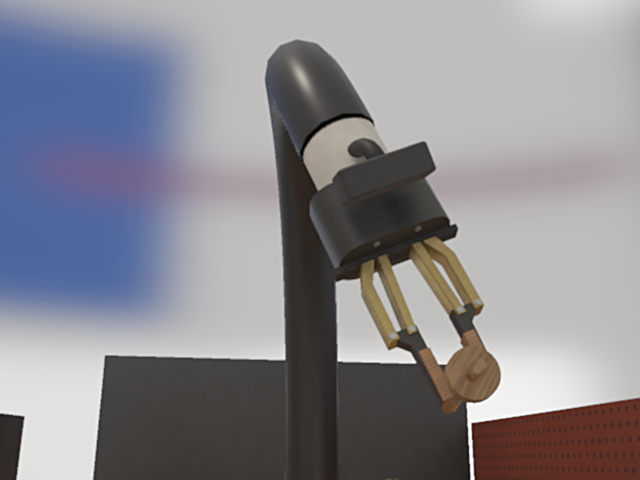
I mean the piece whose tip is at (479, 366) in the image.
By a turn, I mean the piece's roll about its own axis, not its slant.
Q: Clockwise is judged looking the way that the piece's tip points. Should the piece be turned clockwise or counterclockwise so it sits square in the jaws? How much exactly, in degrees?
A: counterclockwise, 31.0°
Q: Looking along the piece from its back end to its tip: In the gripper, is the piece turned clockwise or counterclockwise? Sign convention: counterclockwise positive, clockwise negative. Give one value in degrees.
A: -31.0
